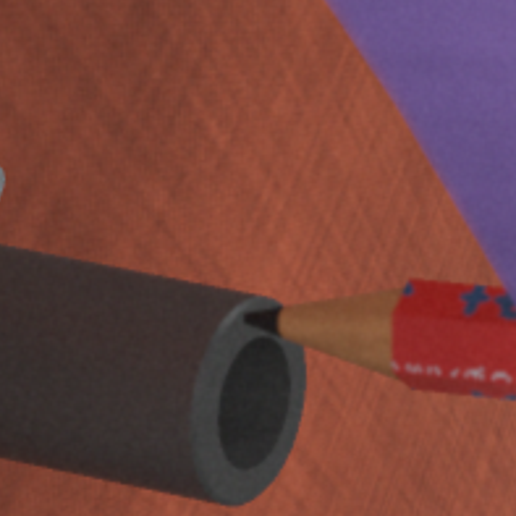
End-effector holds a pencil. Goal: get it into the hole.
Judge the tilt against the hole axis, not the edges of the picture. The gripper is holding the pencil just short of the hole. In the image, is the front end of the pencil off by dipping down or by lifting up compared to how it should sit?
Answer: down
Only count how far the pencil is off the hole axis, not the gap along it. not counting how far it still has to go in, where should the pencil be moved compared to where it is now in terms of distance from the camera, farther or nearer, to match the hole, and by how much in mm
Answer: farther, 12.9 mm
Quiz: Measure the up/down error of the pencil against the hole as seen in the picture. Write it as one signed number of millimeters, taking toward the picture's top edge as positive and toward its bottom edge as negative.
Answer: +7.1 mm
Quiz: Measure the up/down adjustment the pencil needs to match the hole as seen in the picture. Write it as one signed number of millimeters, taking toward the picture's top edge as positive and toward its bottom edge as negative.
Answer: -7.1 mm
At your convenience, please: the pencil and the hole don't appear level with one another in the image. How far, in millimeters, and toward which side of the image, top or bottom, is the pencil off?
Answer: Toward the top, 7.1 mm
